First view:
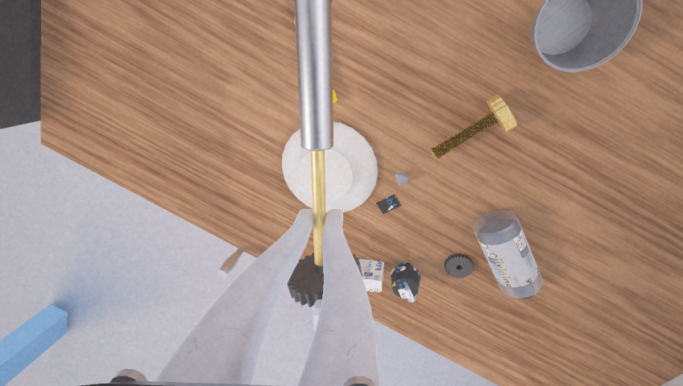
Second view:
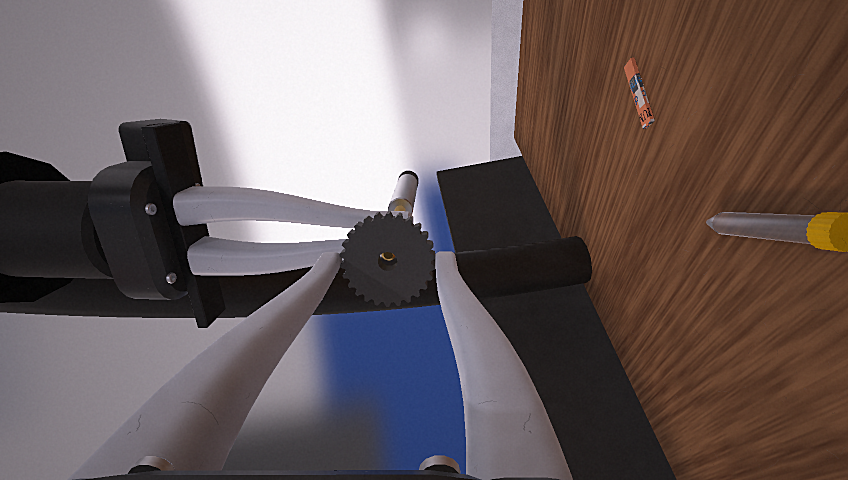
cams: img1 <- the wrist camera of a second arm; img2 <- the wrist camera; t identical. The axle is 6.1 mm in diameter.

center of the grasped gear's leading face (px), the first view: (322, 269)
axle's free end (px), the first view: (320, 264)
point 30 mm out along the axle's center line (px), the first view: (322, 313)
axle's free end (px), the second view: (388, 255)
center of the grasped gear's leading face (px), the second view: (389, 256)
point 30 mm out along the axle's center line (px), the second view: (378, 291)
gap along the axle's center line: 3.6 mm
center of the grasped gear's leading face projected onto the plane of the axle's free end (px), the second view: (390, 252)
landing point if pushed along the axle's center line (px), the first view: (322, 263)

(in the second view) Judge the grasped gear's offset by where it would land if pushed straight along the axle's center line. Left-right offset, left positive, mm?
-0.6 mm

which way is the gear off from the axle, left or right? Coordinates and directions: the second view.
right

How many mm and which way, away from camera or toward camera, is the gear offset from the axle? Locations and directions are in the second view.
1.2 mm toward the camera.

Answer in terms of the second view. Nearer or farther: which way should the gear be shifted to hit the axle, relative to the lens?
Farther

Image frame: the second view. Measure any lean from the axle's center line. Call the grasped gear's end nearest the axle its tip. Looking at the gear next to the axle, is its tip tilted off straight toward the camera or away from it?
Its tip is tilted off away from the camera.
